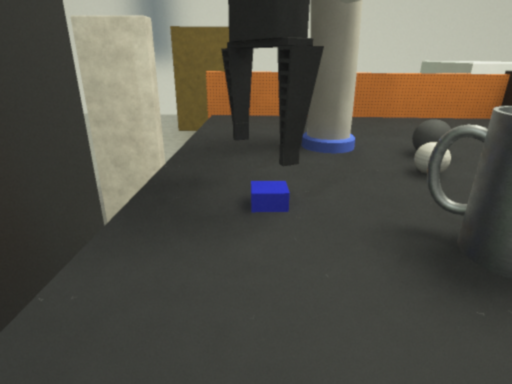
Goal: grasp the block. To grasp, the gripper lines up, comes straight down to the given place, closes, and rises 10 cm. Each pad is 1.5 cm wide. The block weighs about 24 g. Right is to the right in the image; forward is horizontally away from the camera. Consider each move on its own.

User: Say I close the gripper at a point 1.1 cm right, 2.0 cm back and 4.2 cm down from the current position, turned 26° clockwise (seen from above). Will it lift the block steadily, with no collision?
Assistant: Yes.

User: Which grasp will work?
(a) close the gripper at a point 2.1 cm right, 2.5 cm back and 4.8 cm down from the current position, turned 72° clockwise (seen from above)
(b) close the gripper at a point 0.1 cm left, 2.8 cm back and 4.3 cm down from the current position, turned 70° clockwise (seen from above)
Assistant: (b)
